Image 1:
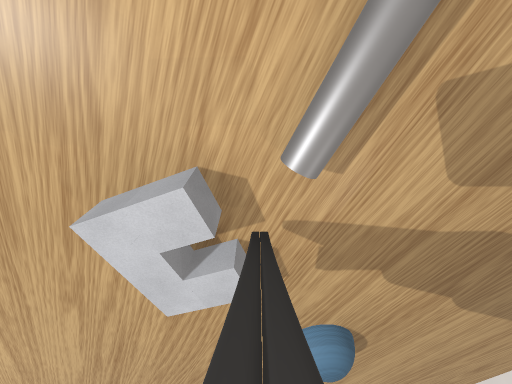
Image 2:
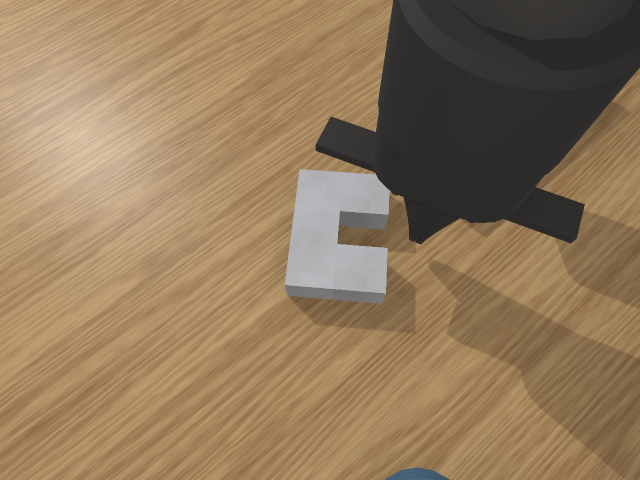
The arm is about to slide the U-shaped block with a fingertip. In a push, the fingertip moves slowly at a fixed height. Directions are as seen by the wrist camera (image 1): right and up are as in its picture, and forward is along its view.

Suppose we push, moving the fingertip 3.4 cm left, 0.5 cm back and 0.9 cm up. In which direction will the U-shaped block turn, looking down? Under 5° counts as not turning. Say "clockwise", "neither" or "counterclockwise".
counterclockwise
